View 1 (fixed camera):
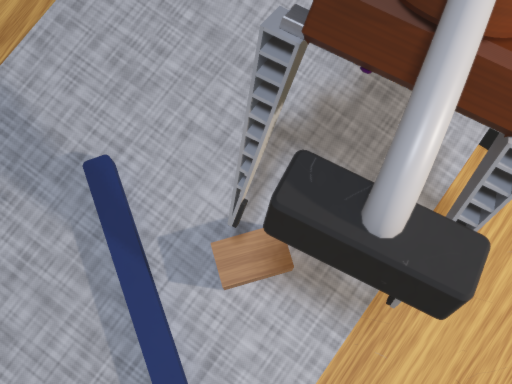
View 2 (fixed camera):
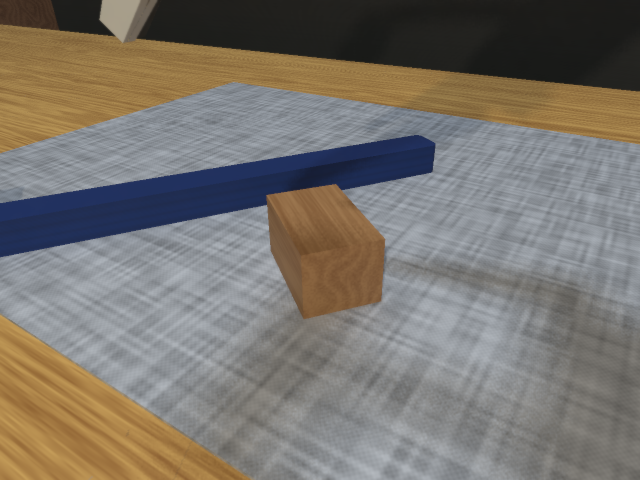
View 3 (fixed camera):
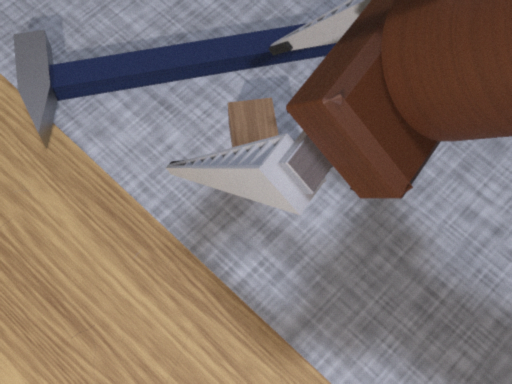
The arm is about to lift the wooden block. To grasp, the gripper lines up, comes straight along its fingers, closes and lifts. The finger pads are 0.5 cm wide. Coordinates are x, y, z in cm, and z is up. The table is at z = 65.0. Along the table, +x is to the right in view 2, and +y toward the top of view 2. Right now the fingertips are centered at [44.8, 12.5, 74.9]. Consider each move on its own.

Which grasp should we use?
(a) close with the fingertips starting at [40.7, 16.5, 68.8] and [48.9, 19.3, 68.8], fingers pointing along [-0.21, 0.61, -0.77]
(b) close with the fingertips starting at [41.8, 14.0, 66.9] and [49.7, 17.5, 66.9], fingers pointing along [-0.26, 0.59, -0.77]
(b)

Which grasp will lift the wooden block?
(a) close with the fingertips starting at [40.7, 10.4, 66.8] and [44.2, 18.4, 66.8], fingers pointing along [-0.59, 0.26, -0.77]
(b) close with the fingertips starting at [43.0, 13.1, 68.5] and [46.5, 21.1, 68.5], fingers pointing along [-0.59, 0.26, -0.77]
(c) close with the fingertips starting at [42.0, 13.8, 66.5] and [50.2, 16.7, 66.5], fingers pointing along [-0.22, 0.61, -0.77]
(c)

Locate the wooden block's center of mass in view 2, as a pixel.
[321, 245]
